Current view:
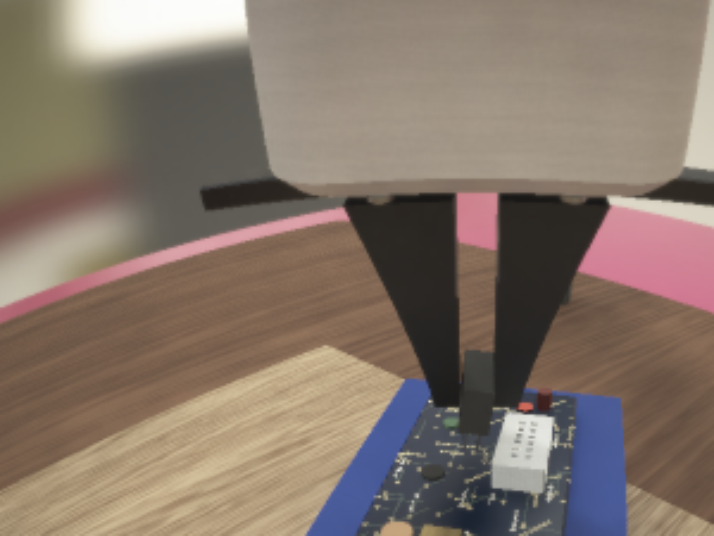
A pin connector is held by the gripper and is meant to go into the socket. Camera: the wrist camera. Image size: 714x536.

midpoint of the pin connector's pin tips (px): (471, 431)
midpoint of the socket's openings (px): (524, 439)
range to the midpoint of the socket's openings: 16.1 cm
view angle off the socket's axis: 58.3°
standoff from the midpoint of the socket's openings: 1 mm
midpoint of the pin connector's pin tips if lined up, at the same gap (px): (524, 435)
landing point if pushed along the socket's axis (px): (471, 434)
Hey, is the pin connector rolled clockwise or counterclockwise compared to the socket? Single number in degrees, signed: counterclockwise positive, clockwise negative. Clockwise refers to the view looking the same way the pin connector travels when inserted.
10.7
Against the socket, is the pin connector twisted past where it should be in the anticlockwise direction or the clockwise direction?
anticlockwise
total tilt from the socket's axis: 7.9°
